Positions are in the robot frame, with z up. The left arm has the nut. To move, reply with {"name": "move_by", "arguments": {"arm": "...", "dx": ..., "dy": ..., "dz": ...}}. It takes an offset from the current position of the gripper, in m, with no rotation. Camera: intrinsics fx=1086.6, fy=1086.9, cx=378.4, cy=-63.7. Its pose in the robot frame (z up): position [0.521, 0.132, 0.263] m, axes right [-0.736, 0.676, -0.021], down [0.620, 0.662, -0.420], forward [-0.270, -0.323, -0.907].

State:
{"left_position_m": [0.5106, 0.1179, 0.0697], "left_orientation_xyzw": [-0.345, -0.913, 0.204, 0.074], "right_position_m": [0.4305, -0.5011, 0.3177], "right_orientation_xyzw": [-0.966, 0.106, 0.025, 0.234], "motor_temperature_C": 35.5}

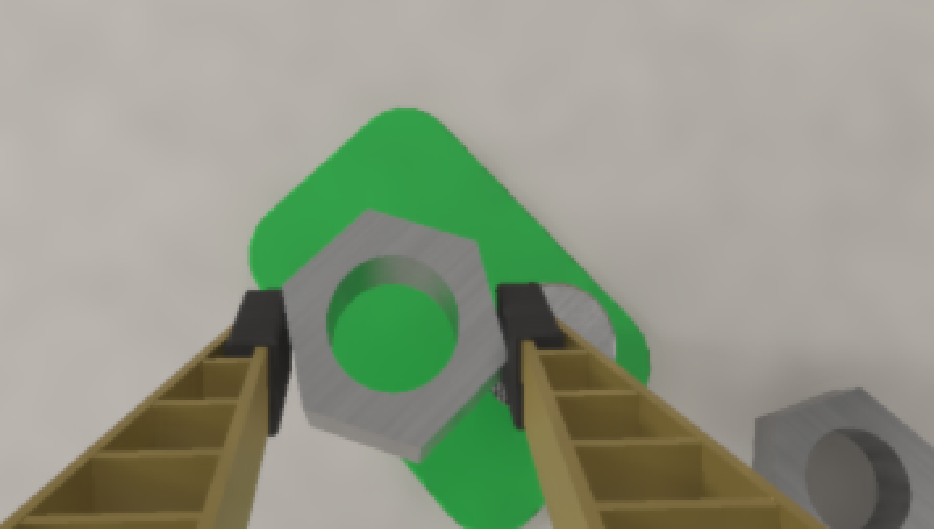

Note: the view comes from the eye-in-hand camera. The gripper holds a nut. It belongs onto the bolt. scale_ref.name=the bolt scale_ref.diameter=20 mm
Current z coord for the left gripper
0.0697 m
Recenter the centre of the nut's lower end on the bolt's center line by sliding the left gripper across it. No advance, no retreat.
{"name": "move_by", "arguments": {"arm": "left", "dx": -0.0218, "dy": 0.0185, "dz": 0.0000}}
